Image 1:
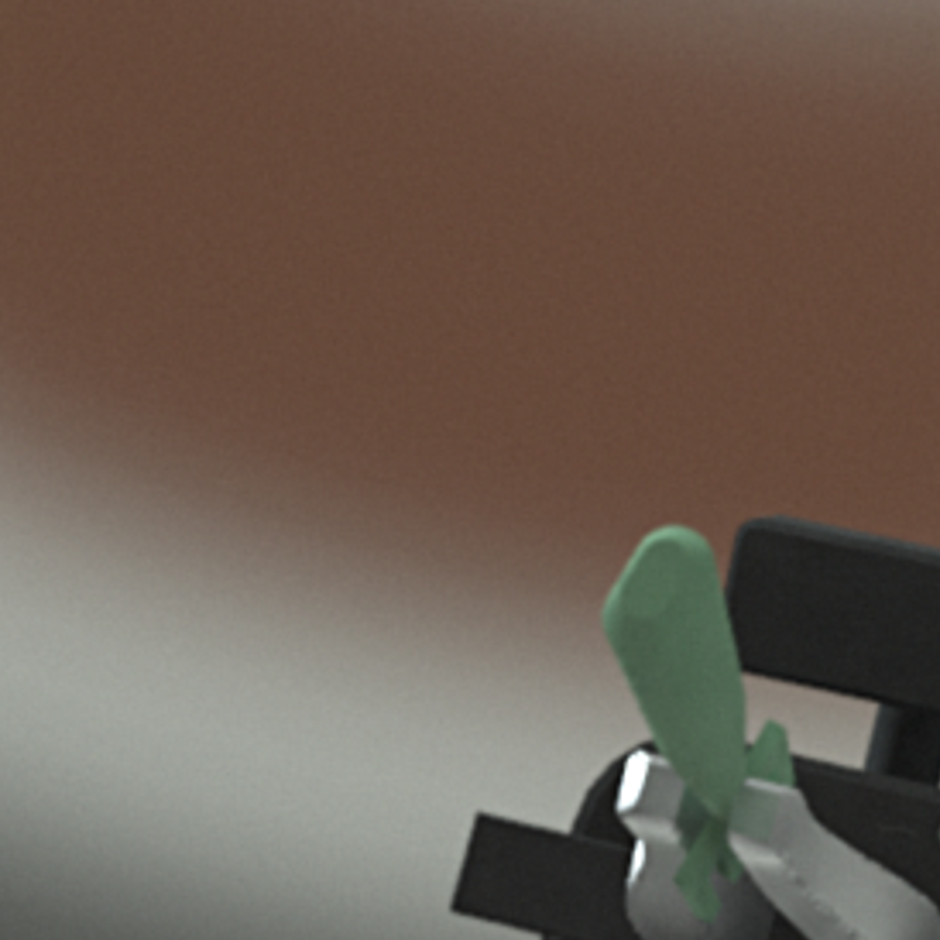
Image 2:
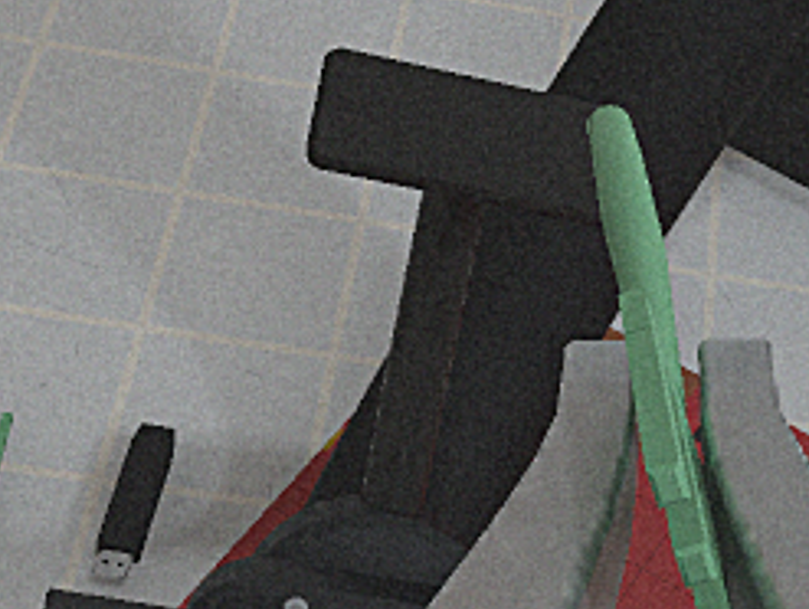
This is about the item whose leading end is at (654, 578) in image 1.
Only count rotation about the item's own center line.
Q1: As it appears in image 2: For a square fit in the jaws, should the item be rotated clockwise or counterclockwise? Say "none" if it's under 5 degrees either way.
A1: Clockwise
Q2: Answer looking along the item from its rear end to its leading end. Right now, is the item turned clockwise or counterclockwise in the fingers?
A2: Counterclockwise
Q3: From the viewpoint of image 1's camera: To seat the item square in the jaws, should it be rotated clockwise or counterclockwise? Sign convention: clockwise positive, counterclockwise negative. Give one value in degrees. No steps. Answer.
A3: -17
